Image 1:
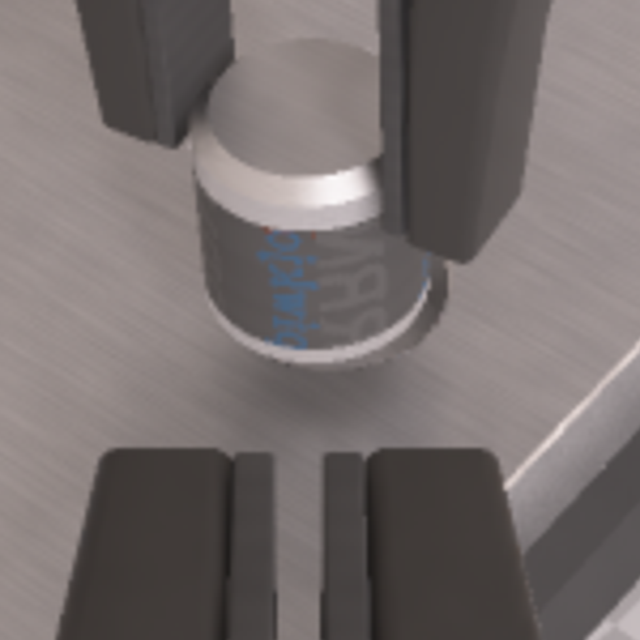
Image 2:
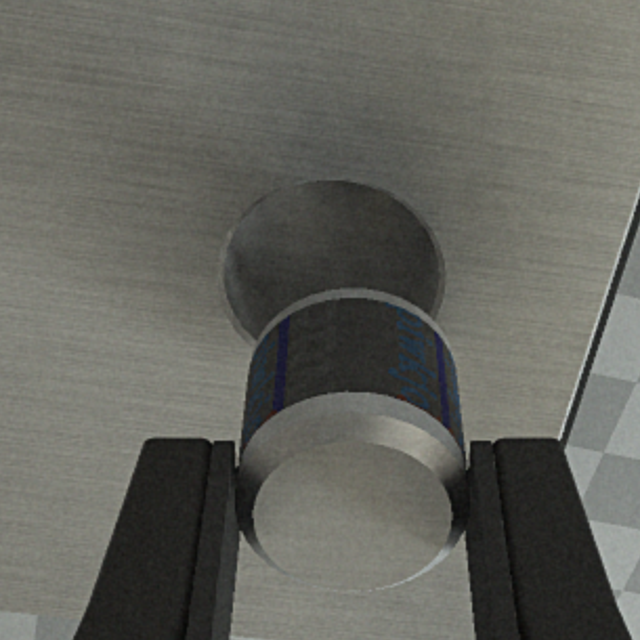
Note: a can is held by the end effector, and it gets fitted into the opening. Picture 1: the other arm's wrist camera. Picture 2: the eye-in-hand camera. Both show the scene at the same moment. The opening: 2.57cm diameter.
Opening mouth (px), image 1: (334, 279)
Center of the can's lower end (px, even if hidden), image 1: (317, 291)
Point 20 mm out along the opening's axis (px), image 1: (329, 150)
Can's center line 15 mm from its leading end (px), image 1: (312, 192)
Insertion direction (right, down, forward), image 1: [0.04, 0.62, 0.78]
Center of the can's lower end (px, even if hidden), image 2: (352, 367)
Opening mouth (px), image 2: (331, 282)
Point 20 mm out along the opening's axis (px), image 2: (328, 379)
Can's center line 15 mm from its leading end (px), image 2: (352, 446)
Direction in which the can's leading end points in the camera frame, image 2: [0.00, -0.62, 0.79]
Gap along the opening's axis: 6.7 mm
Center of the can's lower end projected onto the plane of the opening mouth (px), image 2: (352, 336)
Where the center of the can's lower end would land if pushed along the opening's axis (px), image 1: (320, 332)

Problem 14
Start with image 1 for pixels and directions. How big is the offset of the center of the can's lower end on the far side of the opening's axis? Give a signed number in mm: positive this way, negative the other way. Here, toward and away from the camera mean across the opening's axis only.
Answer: -7.8

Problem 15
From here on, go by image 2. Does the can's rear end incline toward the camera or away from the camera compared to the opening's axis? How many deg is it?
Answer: 0.0°
